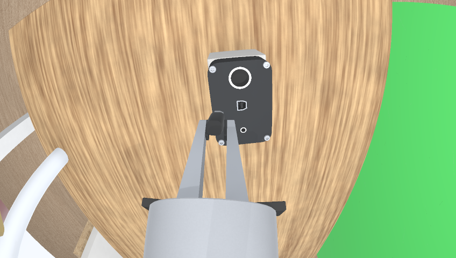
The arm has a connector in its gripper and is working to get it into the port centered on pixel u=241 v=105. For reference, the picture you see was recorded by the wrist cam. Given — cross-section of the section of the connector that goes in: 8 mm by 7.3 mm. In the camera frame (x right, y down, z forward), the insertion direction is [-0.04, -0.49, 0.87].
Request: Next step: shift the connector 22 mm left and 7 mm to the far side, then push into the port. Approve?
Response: Not yet. That move goes the wrong way. Tilt the connector's tail end 5° right and 9° to the far side, pivoting on its tip. Twist it 5° counterclockwise, as seen from its tail end. Shift the connector 22 mm right and 7 mm to the far side. Then guide it straight in.

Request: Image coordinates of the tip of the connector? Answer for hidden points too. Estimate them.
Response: (219, 115)

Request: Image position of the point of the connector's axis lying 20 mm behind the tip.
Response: (216, 122)

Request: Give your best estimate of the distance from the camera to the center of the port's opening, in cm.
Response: 19.8 cm

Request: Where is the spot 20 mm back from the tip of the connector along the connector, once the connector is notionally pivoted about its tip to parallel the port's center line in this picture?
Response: (219, 125)

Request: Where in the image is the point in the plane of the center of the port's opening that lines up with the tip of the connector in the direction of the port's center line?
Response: (219, 102)
